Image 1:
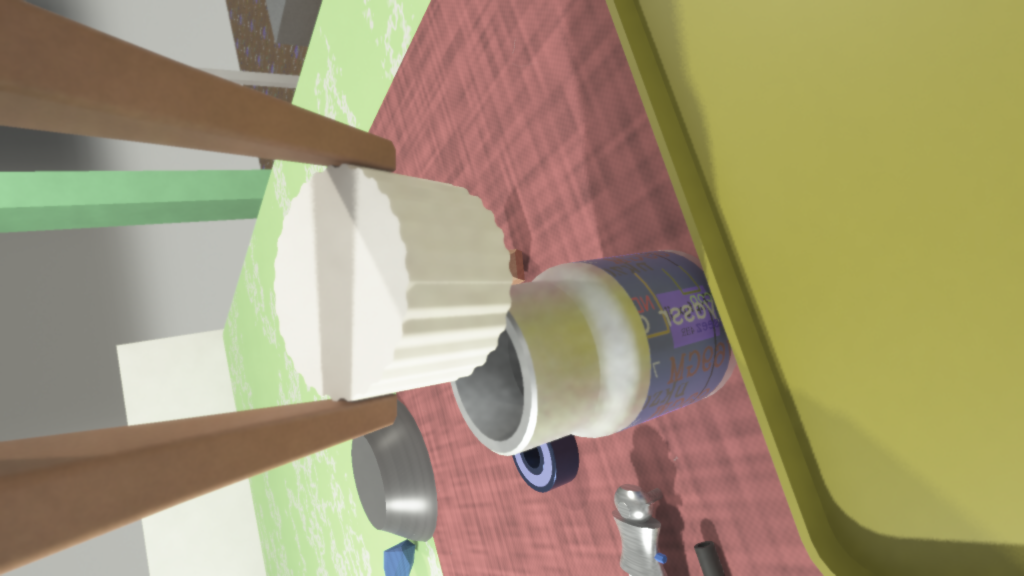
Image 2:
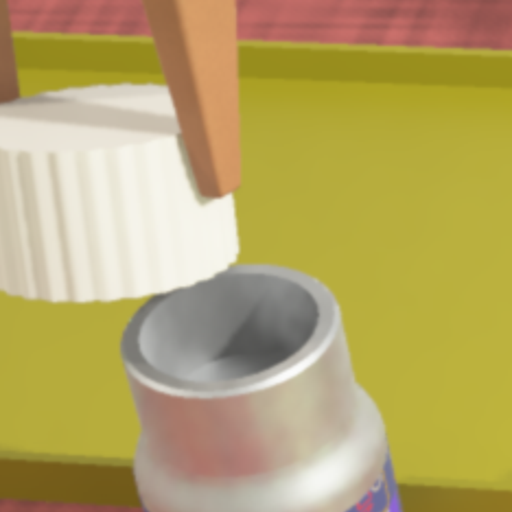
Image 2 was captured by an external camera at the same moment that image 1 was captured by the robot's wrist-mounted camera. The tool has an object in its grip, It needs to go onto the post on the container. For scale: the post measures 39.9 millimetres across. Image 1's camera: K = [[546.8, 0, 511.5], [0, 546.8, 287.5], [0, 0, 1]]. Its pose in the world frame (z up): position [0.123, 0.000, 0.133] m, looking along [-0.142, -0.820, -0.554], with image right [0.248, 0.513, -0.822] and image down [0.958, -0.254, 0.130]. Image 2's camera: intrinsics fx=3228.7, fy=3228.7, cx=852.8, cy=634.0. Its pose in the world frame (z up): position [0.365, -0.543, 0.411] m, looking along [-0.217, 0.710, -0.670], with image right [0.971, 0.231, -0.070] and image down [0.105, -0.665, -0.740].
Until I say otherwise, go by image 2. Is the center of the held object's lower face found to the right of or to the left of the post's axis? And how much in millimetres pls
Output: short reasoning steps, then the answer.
Leading end at (113, 262), post at (229, 326)
Gap along the axis ≈ 8.9 mm
Pushed straight on, it lands at (123, 301)
Its miss has a component of 95.9 px to the left
Scale that way ≈ 5.56 px/mm
Offset = 95.9 / 5.56 = 17.2 mm
Final answer: Left, 17.2 mm

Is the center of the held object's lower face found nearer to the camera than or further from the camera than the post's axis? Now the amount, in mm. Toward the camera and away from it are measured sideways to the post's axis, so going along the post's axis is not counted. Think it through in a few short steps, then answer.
Image 2: leading end at (113, 262), post at (229, 326)
Image 1: leading end at (436, 282), post at (484, 373)
Let g be the gap along the axis, d the offset away from image 2's camera, and s the offset to the right in image 2
s ≈ -17.2 mm
In image 2 it looks 15.9 mm out along the axis: 0.82 g + 0.57 d + 0.01 s = 15.9
In image 1 it looks 5.7 mm out along the axis: 0.87 g - 0.42 d - 0.25 s = 5.7
Solving: g = 9.0 mm, d = 15.3 mm
Final answer: Further, 15.3 mm

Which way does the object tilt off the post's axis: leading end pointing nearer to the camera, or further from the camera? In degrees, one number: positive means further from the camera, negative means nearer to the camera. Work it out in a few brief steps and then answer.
If it were straight, the object would be seen about 57° from end-on
It's seen about 73° from end-on
Its rear end leans 73 - 57 = 16° further from the camera, so its leading end points nearer to the camera
Final answer: -16

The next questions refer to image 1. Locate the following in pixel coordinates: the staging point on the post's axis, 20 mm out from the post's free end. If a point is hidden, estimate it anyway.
(406, 393)

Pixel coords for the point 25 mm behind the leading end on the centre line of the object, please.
(341, 282)

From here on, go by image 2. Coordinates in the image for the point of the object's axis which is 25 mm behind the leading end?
(94, 128)

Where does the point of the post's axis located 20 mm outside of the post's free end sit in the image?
(206, 235)

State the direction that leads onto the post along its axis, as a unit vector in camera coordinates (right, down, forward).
[0.07, 0.74, 0.67]

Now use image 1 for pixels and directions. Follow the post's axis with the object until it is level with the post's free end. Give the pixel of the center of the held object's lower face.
(470, 278)
